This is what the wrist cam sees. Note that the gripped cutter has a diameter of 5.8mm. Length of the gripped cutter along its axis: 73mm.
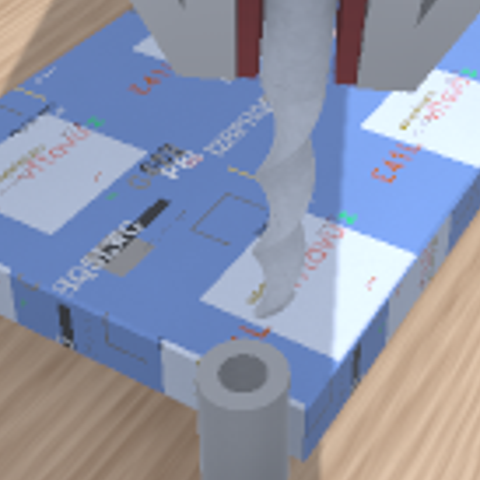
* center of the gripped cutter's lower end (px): [274, 302]
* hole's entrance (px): [243, 373]
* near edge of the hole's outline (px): [243, 393]
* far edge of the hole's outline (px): [243, 354]
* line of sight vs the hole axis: 42°
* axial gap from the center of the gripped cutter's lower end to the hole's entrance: 14 mm
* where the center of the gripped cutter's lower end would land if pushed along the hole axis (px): [273, 385]

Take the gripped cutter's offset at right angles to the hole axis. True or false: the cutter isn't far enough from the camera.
True

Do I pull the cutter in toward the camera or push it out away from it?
Push it out away from the camera, 2 mm.

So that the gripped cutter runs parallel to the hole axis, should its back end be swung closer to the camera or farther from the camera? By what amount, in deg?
farther, 18°
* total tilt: 18°
